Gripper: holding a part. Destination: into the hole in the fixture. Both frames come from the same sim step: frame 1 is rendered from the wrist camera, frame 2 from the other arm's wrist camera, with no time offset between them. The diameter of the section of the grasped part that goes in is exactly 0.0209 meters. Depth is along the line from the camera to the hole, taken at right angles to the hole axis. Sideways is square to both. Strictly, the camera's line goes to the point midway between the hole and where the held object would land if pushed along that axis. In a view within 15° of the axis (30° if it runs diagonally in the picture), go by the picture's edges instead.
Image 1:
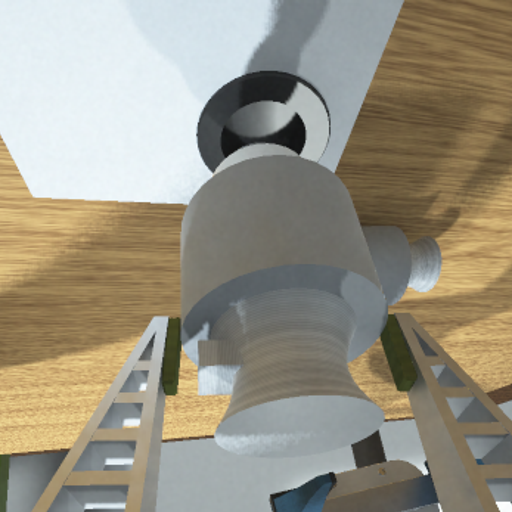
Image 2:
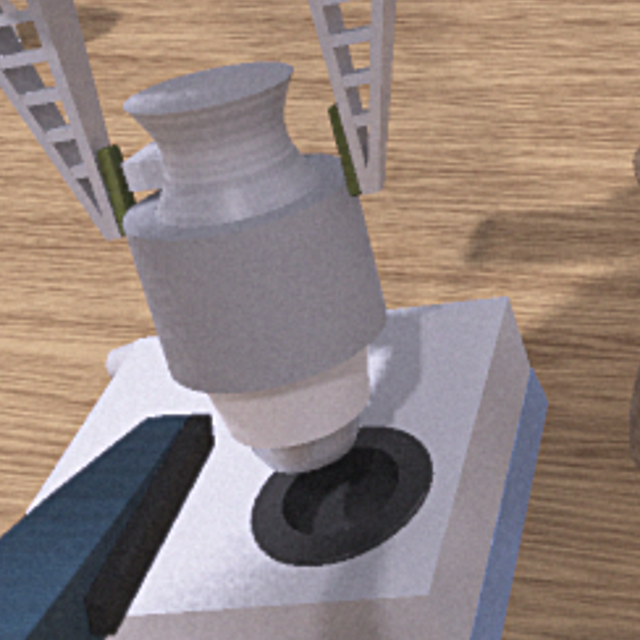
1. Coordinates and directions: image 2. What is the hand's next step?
Swing the part's tail end 7° left and 8° to the near side, pivoting on its leading end. Shift the part 1.9 mm right and 1.1 mm to the near side. Then push it straight in.
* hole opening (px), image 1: x=263, y=141
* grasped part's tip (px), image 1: x=256, y=174
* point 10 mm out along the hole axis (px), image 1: x=264, y=168
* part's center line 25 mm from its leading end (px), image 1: x=267, y=239
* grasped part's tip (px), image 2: x=310, y=446
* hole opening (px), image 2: x=340, y=489
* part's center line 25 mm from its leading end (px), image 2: x=278, y=332
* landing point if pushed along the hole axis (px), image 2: x=330, y=490
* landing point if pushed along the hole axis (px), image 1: x=255, y=141
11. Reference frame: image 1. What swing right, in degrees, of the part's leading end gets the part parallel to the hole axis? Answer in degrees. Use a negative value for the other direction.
4
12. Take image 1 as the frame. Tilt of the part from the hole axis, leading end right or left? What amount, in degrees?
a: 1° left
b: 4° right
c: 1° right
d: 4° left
d
